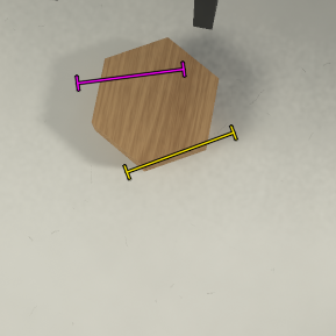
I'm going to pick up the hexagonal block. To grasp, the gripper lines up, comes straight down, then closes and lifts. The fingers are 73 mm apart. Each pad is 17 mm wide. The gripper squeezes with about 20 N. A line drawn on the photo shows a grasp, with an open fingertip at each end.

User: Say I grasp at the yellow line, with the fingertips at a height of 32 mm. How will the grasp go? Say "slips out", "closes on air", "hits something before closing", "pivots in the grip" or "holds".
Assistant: closes on air
